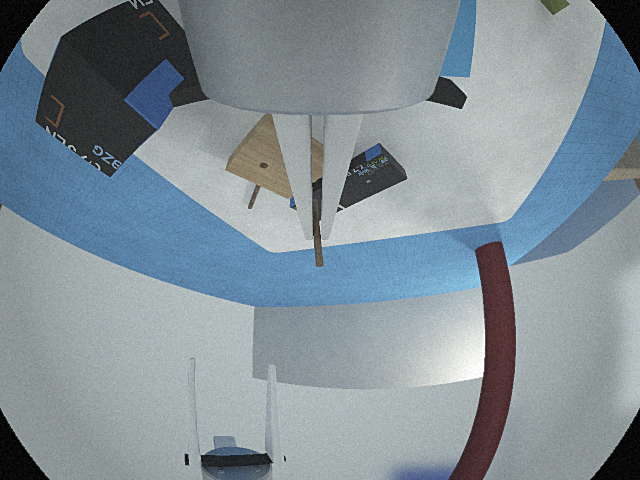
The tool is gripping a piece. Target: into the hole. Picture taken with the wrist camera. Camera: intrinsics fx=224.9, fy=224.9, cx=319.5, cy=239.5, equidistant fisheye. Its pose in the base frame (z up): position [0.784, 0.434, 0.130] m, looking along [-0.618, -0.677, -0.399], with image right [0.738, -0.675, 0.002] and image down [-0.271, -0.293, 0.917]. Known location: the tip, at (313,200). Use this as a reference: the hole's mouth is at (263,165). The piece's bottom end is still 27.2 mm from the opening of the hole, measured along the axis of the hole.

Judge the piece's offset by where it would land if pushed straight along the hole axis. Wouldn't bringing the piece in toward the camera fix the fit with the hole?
Yes
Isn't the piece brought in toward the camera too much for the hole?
No
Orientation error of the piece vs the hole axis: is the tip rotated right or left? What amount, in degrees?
left, 6.1°
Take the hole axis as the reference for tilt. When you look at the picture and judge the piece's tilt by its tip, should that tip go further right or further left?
The tip should go further right.
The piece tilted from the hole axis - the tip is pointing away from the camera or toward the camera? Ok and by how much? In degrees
toward, 5.5°
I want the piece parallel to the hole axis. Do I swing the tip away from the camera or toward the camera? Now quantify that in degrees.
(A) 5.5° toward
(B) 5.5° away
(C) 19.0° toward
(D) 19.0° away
B
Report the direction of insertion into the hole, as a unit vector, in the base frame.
[0.00, 0.00, -1.00]
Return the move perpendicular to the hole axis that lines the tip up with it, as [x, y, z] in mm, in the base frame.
[-22.3, 32.3, 0.0]
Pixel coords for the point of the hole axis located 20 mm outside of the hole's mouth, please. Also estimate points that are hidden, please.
(260,186)
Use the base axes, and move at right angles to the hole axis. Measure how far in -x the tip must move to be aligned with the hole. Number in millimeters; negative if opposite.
+22
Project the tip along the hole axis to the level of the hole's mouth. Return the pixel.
(314,171)
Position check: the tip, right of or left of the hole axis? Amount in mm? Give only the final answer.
right, 39 mm
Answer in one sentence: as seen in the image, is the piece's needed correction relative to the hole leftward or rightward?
Its needed correction is leftward.
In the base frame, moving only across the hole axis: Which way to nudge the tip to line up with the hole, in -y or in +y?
+y
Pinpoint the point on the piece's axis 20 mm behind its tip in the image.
(316,226)
